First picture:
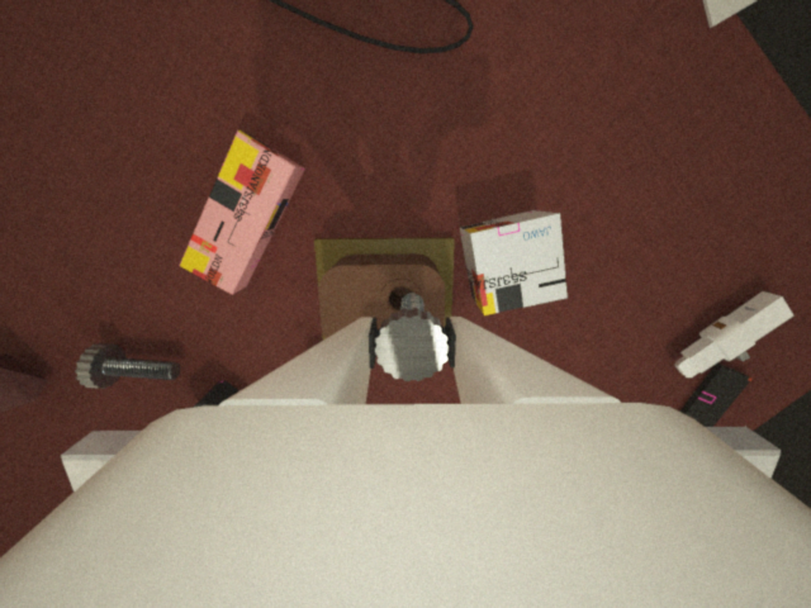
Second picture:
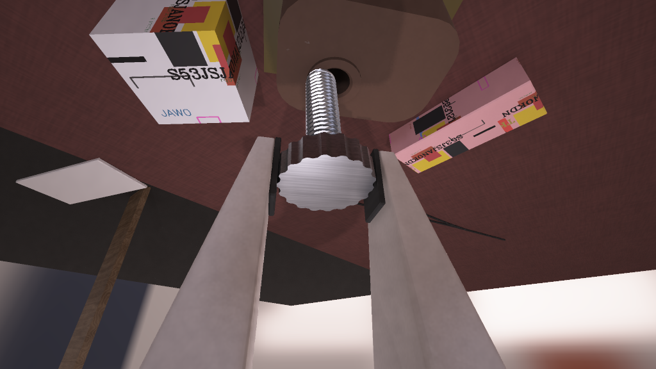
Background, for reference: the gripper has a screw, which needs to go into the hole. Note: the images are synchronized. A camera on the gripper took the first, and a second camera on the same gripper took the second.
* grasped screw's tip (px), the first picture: (412, 303)
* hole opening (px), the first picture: (401, 299)
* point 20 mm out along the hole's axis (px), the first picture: (401, 314)
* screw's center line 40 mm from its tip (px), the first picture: (411, 347)
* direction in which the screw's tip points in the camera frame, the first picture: [0.02, -0.36, 0.93]
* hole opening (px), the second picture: (333, 84)
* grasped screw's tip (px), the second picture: (320, 81)
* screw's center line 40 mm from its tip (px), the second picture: (326, 180)
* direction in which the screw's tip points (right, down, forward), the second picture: [-0.05, -0.82, 0.57]
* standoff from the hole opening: 1.4 mm
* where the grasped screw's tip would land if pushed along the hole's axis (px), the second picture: (320, 78)
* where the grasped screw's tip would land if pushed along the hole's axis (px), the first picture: (412, 302)
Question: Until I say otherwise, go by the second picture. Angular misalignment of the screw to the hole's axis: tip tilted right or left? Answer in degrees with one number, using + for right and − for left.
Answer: -2
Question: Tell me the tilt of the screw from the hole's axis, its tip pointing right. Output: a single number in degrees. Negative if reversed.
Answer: -2
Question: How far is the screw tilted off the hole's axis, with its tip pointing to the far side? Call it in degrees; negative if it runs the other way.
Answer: +3
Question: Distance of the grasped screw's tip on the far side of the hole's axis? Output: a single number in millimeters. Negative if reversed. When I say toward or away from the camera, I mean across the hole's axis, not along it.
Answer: -2.2
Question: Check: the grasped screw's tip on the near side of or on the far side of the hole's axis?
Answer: near side
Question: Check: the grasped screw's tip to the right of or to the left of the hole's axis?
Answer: left
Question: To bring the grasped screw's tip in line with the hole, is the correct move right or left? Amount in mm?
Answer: right, 4.4 mm
